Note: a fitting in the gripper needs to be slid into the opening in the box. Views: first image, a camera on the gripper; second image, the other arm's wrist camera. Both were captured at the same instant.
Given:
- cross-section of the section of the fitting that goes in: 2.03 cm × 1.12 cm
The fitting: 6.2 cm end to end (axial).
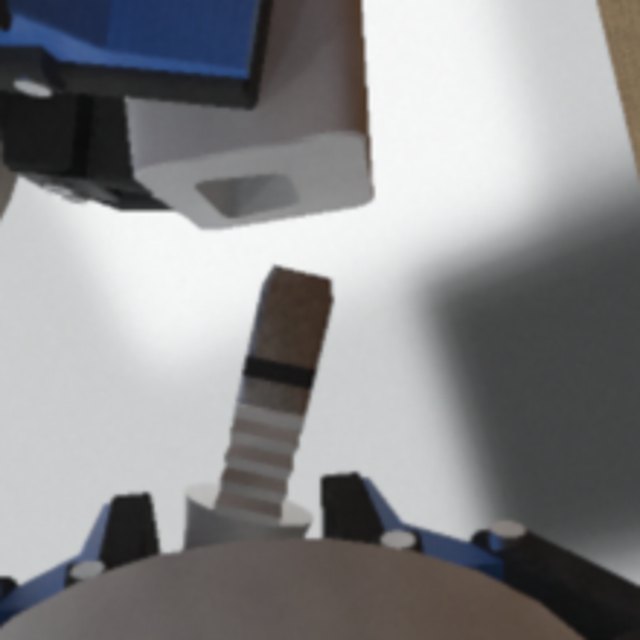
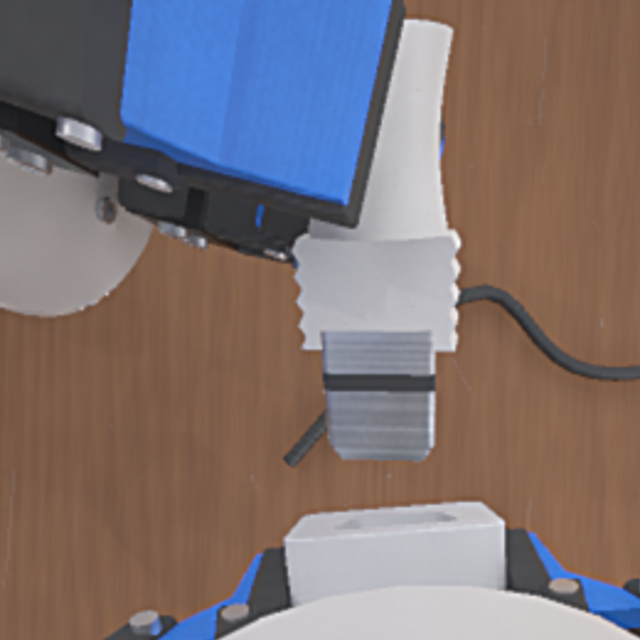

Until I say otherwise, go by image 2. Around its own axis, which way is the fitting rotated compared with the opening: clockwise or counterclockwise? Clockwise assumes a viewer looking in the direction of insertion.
clockwise

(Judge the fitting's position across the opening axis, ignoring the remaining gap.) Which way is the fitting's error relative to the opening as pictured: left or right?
Left

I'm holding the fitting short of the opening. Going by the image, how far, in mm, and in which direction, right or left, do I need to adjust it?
1 mm, right

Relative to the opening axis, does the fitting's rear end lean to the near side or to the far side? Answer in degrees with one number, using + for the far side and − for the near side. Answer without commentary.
-19

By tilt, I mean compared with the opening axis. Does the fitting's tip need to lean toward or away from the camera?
It needs to lean toward the camera.

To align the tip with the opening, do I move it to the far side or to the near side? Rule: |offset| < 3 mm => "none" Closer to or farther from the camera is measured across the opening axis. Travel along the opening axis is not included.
near side
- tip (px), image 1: (302, 274)
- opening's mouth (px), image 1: (252, 196)
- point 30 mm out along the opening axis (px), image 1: (269, 391)
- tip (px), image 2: (384, 450)
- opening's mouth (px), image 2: (396, 520)
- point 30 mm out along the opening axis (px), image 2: (383, 354)
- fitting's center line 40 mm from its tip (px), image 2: (377, 216)
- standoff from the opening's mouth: 13 mm
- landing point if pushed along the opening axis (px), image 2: (389, 515)
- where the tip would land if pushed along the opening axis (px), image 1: (295, 186)

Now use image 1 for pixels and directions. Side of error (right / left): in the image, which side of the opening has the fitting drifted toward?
Right

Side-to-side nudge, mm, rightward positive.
-7 mm
